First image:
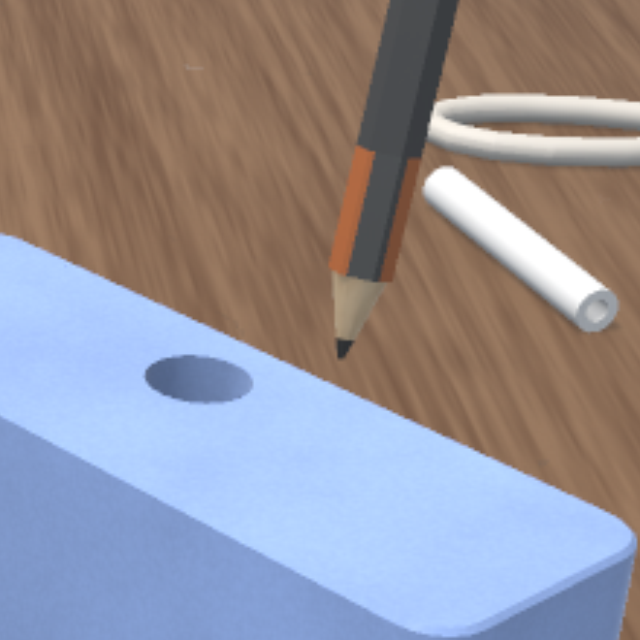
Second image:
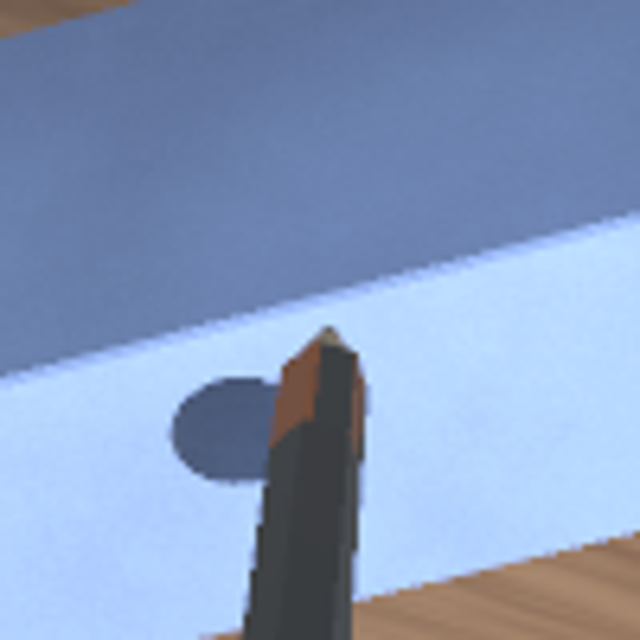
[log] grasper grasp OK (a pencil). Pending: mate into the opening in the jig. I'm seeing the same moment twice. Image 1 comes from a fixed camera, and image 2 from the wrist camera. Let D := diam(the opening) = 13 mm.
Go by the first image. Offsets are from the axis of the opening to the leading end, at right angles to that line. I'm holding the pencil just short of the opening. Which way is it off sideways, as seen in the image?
Right.

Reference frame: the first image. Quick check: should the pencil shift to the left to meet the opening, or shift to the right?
It should shift to the left.

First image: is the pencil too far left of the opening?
no

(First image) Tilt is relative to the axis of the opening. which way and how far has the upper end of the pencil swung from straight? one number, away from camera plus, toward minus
+14°

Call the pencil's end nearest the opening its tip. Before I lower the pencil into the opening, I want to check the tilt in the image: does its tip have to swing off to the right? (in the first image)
Yes

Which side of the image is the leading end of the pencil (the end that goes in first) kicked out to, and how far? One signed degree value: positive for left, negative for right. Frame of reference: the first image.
6°

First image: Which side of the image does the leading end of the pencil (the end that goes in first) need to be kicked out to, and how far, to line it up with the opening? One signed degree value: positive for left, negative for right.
-6°
